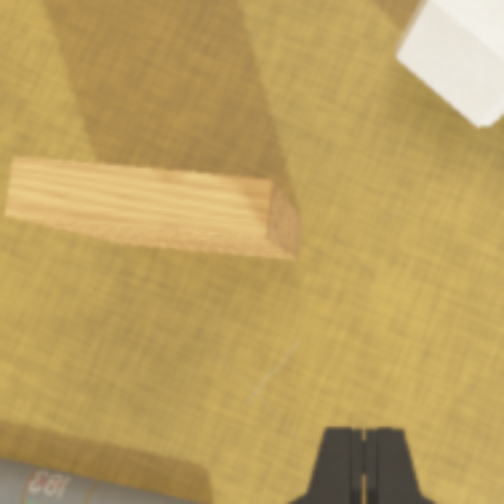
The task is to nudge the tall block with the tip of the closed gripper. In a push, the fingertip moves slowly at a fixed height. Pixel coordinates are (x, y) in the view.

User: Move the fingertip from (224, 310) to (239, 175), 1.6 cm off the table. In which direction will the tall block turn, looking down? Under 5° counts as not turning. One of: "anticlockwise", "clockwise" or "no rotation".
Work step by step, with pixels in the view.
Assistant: In the view, it goes mostly up.
The center of mass is at (182, 218). Projected to the push's height, it's at (203, 227).
The push's line passes right of the center of mass.
Pushing up, right of the center of mass, turns it counterclockwise.
Answer: anticlockwise
